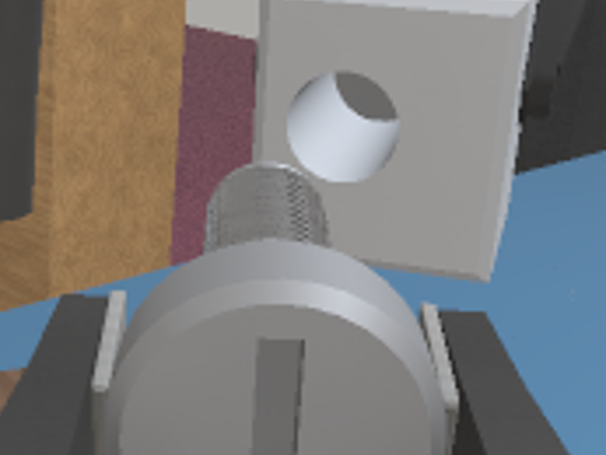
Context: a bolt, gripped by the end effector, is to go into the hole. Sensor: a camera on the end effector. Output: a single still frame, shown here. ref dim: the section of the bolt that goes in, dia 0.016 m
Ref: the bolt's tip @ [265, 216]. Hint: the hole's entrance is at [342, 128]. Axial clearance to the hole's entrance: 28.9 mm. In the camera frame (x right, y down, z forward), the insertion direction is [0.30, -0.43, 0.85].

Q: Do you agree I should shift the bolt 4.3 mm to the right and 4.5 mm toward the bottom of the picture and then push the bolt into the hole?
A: No. That move goes the wrong way. Swing the bolt's back end 15 degrees to the left, pivoting on its tip. Shift the bolt 4.3 mm to the right and 4.5 mm toward the top of the picture. Then slide it straight in.

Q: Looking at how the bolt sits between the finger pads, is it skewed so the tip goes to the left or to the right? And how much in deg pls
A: 0 degrees
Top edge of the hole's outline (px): [345, 71]
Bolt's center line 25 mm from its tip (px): [267, 288]
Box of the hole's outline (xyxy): [286, 71, 398, 182]
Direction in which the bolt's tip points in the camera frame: [0.04, -0.43, 0.90]
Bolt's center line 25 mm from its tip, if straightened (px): [210, 288]
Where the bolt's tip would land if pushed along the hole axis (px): [312, 154]
